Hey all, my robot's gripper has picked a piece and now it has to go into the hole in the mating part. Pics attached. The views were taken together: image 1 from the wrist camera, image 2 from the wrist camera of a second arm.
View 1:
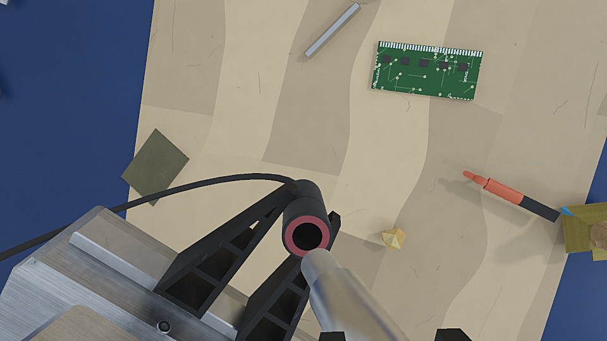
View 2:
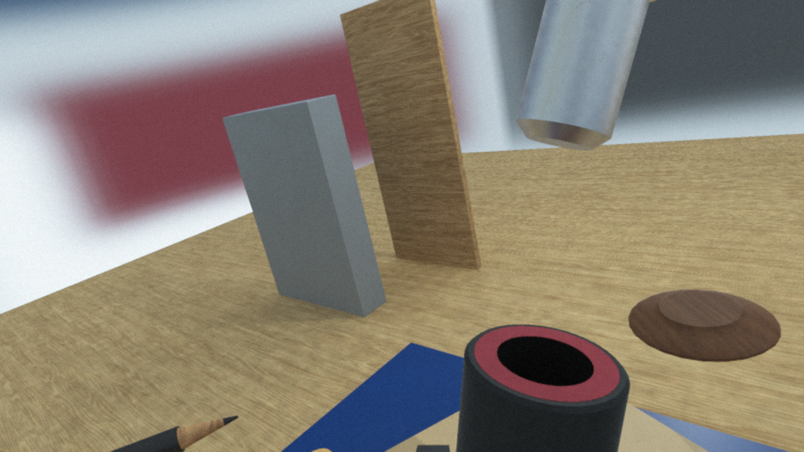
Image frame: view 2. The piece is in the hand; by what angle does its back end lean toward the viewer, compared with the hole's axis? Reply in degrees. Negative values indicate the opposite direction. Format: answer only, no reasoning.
-11
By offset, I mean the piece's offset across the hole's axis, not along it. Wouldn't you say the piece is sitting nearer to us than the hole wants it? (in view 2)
No
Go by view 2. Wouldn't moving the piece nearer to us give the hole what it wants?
Yes
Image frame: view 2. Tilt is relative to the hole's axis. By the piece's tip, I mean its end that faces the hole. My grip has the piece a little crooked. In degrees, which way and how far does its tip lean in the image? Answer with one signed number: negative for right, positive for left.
7°
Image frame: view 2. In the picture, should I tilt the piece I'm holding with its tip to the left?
No
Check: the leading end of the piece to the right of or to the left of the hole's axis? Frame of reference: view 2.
Left
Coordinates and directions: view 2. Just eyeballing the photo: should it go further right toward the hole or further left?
It should go further right.
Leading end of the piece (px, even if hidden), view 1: (315, 261)
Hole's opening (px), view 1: (307, 236)
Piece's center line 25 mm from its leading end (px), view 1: (357, 327)
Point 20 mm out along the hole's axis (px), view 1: (311, 270)
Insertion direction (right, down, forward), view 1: [-0.04, -0.22, 0.97]
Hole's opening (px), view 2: (544, 359)
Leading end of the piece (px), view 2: (558, 143)
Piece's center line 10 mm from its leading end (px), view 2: (589, 28)
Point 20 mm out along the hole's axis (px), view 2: (572, 146)
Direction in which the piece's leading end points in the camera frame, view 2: [-0.22, 0.97, 0.13]
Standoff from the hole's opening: 20.0 mm
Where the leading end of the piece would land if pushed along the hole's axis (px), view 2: (533, 346)
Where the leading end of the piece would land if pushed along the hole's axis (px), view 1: (311, 229)
